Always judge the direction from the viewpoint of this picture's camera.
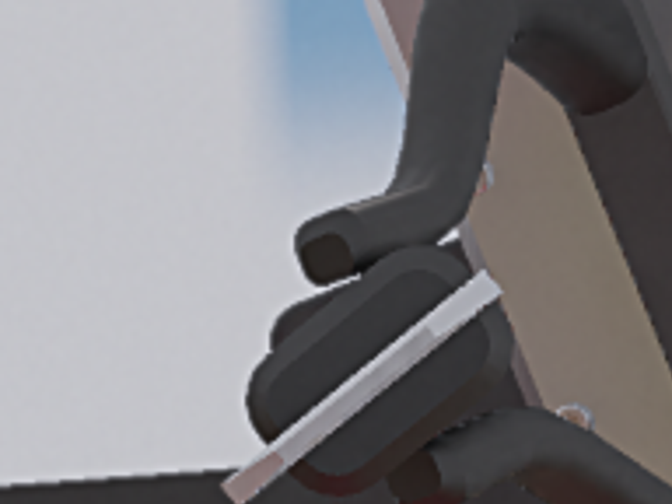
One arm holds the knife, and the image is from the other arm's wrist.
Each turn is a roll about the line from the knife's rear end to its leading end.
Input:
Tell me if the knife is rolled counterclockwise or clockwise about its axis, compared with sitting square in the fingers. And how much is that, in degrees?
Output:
counterclockwise, 18°

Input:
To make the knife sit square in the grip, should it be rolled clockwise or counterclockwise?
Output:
clockwise
